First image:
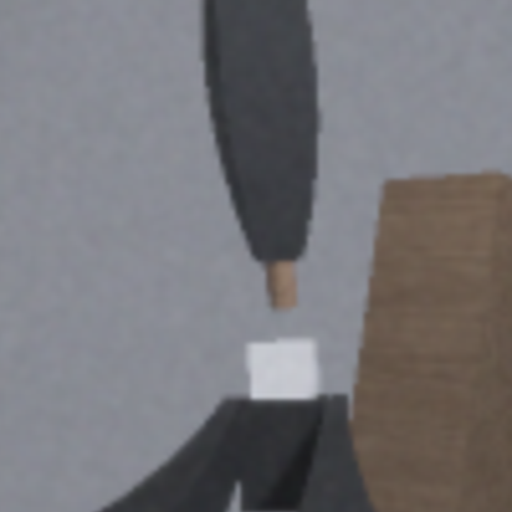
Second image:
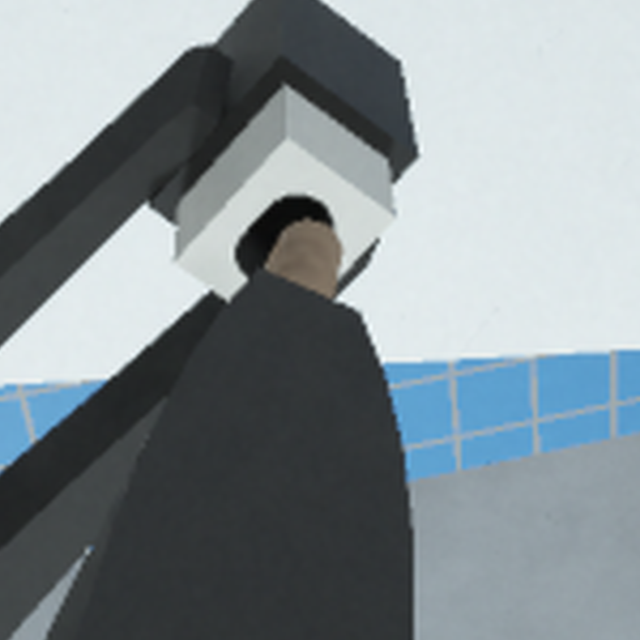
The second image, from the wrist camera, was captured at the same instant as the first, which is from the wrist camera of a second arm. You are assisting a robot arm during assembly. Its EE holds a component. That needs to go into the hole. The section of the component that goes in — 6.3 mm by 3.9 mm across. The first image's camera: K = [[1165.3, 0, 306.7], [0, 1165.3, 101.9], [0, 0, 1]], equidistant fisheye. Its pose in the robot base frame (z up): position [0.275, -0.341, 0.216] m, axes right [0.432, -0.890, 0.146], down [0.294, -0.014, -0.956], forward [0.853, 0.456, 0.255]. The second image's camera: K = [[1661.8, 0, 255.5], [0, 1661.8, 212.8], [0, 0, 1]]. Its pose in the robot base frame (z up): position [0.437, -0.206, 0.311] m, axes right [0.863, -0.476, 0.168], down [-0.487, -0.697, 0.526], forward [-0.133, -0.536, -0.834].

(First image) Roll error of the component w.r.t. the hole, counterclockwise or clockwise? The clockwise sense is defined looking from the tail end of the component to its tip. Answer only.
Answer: counterclockwise
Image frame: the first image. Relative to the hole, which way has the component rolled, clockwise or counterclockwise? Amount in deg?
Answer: 16.1° counterclockwise
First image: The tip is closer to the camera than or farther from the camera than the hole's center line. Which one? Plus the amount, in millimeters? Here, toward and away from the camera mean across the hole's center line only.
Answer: 2 mm farther
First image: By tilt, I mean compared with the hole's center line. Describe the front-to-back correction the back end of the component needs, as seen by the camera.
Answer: Leaning away from the camera
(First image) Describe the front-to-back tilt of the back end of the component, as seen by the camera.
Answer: Leaning toward the camera
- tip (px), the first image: (283, 306)
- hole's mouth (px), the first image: (284, 342)
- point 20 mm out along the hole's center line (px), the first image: (280, 204)
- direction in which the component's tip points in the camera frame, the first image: [0.10, 0.99, -0.04]
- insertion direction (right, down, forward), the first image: [0.03, 0.98, -0.21]
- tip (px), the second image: (303, 260)
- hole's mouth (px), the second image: (284, 240)
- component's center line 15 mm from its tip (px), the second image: (262, 426)
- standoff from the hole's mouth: 5 mm
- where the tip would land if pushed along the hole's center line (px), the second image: (301, 218)
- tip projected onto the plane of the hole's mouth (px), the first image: (284, 342)
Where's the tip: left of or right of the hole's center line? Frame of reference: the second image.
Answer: right
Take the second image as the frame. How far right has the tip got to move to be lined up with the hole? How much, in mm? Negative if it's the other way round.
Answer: -1
